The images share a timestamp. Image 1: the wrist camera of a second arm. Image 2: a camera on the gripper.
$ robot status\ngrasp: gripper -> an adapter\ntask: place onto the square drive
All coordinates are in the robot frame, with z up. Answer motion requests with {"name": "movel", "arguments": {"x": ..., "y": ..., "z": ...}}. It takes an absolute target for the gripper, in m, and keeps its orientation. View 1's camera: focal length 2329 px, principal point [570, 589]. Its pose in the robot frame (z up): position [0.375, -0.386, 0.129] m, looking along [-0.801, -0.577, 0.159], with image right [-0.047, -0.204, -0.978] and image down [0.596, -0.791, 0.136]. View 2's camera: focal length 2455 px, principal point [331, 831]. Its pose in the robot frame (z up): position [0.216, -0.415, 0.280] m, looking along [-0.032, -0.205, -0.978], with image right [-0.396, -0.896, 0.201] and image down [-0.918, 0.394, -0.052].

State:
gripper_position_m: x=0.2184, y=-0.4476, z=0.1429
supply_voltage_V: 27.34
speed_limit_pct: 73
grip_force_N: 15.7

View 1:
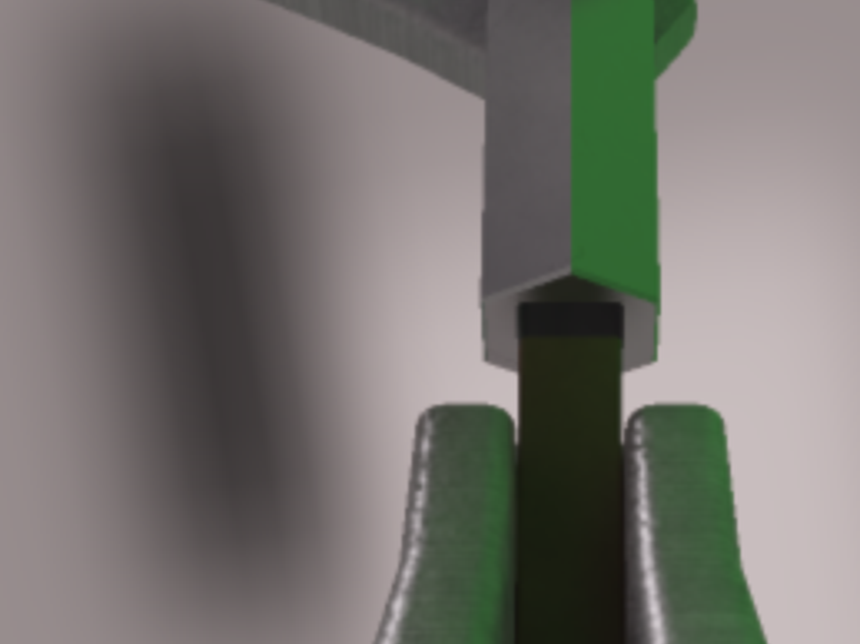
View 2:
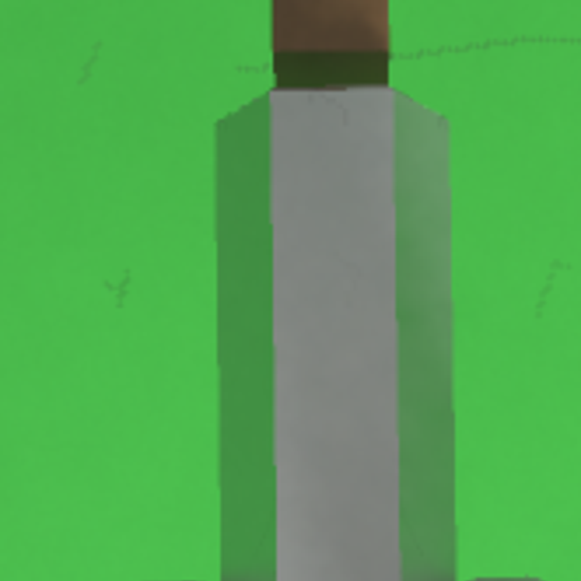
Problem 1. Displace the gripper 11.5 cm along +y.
{"name": "movel", "arguments": {"x": 0.2184, "y": -0.3326, "z": 0.1429}}
